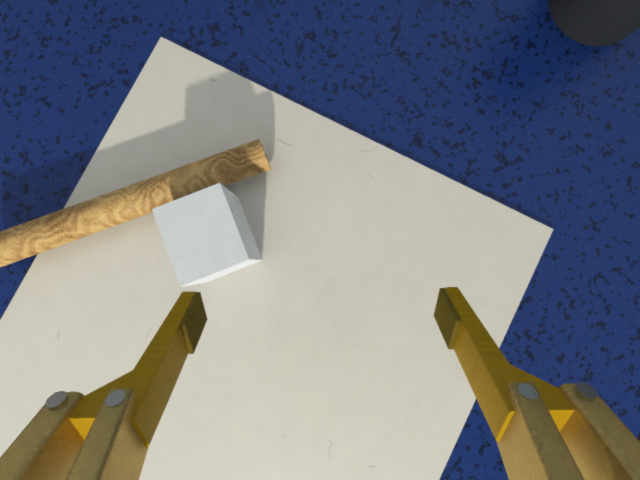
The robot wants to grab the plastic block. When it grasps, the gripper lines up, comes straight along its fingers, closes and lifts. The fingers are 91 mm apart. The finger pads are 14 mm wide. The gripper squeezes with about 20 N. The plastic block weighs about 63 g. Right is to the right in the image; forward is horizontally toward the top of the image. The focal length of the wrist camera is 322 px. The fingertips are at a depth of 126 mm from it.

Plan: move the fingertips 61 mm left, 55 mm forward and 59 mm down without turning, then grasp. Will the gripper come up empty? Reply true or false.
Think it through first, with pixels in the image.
Open fingertips: (138, 197) and (293, 195)
Their height above the table: 26 mm
Way in: clear.
The fingers overlap it by 22 mm from their tips.
Width at the pads: 42 mm
Once gripped, the pads press on it about 5° from head-on.
Weight: about 63 g
Center of mass: (212, 237)
The pads can hold that.
Answer: false

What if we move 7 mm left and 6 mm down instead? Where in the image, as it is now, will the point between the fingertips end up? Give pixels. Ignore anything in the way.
(302, 301)

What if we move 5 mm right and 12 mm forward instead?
(334, 272)

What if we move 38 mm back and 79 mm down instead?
(320, 348)

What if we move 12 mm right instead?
(351, 303)

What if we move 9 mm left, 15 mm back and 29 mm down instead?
(301, 327)

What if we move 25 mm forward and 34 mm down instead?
(320, 245)

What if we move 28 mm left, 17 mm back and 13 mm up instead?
(240, 357)

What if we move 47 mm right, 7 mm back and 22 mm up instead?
(466, 333)
